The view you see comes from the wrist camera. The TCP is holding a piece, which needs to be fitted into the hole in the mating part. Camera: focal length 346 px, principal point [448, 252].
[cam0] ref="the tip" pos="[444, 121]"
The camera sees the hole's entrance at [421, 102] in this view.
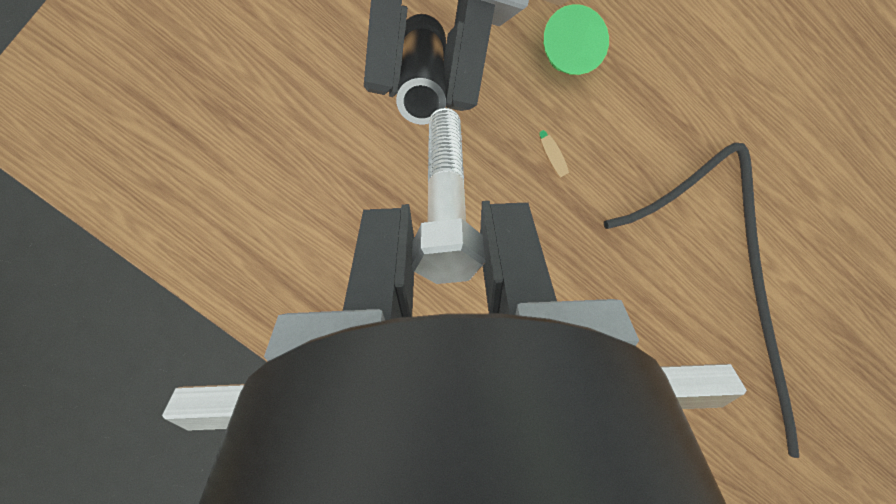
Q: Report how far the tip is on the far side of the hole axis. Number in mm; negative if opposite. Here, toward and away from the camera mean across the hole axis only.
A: 5.9

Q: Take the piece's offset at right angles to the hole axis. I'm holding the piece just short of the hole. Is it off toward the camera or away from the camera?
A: It's off away from the camera.

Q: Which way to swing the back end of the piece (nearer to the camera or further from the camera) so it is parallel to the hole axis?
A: Nearer

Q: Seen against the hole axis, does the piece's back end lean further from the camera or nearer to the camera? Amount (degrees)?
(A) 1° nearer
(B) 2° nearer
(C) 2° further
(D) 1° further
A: C

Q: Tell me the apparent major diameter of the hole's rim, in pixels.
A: 36 px

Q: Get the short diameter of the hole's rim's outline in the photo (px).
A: 33 px

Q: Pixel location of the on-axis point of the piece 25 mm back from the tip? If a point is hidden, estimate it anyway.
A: [445, 167]

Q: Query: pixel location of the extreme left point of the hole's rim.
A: [403, 102]

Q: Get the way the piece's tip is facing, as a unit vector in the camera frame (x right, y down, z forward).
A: [-0.02, -0.83, 0.56]

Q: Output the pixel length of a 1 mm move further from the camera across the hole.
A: 2.5

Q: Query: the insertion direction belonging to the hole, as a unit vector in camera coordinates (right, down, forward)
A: [-0.03, -0.81, 0.59]

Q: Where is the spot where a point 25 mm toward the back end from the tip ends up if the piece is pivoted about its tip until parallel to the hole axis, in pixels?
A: [446, 165]

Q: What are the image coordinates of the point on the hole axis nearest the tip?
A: [421, 106]

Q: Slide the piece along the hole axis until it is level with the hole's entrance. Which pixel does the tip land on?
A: [444, 117]
